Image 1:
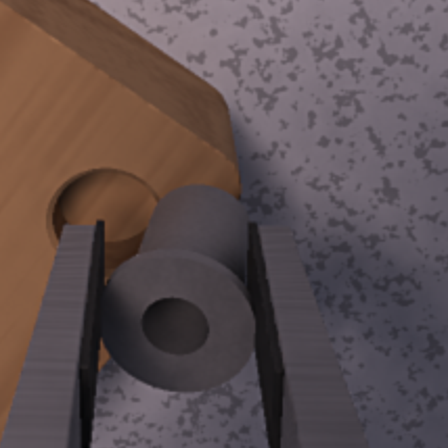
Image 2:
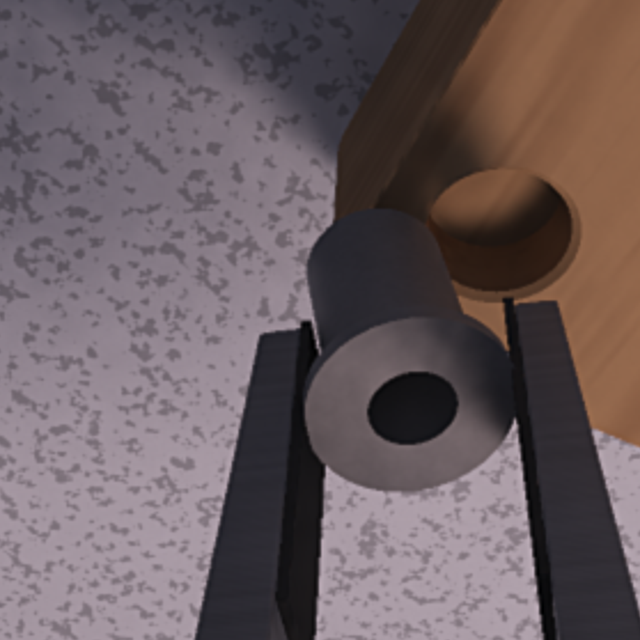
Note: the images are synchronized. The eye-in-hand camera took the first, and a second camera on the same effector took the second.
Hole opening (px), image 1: (106, 223)
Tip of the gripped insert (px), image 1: (200, 230)
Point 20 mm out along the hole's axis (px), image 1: (99, 288)
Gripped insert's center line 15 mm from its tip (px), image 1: (186, 282)
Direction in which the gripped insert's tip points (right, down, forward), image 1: [0.23, -0.40, 0.89]
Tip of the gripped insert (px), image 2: (374, 268)
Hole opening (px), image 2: (499, 237)
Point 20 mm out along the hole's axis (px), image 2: (513, 350)
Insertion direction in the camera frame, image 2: [0.01, -0.61, 0.80]
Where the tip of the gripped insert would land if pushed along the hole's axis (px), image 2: (374, 254)
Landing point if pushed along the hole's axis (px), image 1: (200, 222)
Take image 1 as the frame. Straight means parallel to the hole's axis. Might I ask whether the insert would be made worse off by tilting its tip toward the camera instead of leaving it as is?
Yes
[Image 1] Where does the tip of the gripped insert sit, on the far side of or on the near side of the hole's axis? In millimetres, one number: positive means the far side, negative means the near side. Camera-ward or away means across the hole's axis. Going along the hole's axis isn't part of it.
0
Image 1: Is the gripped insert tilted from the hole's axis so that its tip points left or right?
Right
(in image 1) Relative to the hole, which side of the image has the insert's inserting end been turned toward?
Right
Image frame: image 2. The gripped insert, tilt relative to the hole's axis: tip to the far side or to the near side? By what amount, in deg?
4 deg to the far side
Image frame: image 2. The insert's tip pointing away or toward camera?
away
